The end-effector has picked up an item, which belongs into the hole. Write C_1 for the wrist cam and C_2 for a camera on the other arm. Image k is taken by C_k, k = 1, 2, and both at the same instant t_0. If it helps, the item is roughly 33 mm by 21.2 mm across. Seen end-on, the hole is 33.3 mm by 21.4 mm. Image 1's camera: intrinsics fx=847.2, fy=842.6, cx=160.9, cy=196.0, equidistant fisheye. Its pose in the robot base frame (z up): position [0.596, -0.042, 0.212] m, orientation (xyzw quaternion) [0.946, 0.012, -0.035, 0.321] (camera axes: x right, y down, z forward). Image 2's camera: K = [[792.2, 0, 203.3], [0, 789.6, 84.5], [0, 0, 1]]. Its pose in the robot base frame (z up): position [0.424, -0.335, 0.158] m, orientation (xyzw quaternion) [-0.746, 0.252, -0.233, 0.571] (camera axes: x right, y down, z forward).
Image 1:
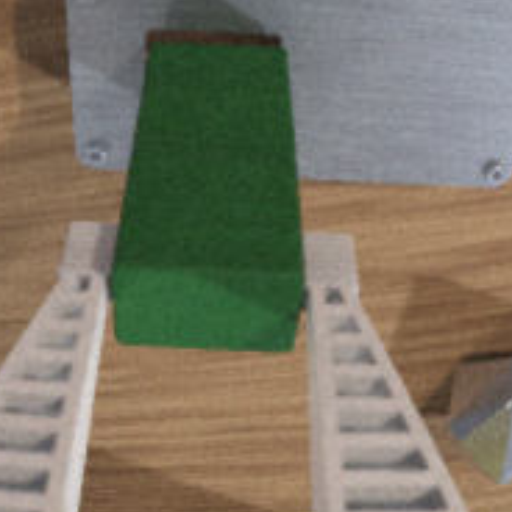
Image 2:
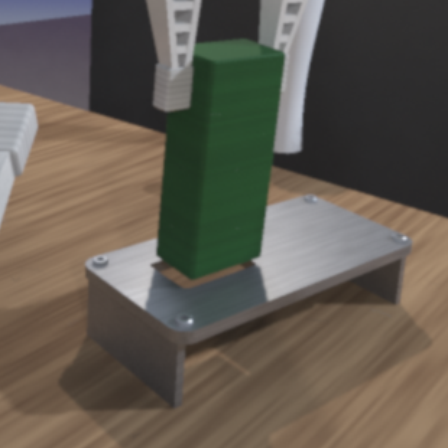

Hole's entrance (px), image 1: (212, 70)
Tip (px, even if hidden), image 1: (217, 80)
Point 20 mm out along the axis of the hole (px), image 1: (209, 112)
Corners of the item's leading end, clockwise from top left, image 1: (151, 42), (285, 48), (278, 116), (152, 110)
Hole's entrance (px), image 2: (203, 264)
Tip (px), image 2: (208, 256)
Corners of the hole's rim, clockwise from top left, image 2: (147, 264), (218, 242), (258, 264), (185, 289)
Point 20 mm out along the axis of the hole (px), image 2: (206, 212)
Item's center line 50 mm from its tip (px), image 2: (222, 123)
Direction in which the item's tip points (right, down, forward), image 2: [-0.09, 0.96, 0.28]
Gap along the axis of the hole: 3.1 mm
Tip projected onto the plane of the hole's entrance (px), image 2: (208, 264)
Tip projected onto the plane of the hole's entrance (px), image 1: (217, 74)
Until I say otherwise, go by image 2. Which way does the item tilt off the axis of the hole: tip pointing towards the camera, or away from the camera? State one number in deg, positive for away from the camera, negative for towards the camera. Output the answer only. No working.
+2
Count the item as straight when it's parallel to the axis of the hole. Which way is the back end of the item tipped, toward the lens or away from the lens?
Toward the lens
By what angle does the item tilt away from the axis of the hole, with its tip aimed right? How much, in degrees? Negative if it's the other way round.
-2
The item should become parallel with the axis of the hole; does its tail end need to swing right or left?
Left
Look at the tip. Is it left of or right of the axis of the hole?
Right
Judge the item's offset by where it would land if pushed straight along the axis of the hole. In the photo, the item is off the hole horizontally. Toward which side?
The right side
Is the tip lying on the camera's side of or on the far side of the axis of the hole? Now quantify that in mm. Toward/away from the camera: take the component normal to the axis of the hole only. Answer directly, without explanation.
Far side, 0.1 mm
